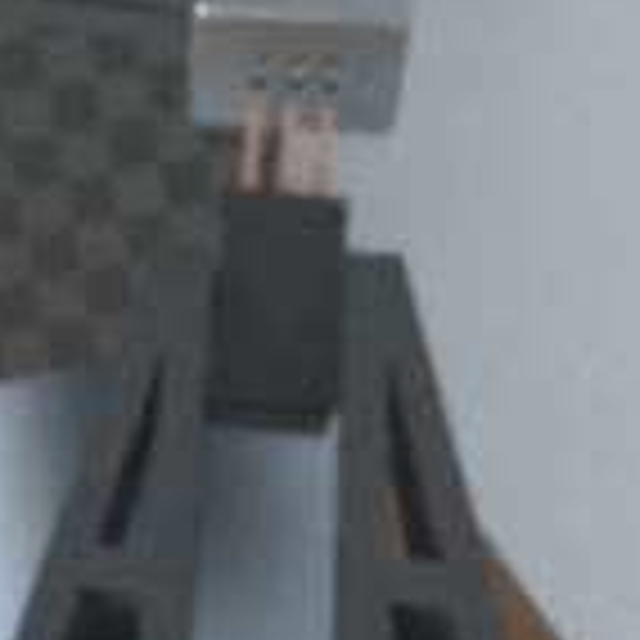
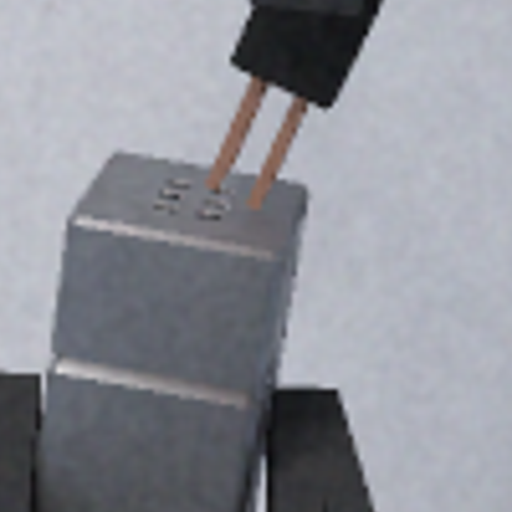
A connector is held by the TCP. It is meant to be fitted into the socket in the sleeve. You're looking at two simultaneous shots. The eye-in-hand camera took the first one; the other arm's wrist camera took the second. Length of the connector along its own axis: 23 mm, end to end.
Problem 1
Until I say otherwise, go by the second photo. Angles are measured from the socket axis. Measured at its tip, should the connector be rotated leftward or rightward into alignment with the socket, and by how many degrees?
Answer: Rightward, 14.3°
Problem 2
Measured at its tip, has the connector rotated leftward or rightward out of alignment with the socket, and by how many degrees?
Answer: Leftward, 14.3°
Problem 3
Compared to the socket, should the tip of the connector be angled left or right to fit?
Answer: Right.
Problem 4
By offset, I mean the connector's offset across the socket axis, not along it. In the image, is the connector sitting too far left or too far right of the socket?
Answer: Right
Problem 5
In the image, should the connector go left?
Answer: Yes
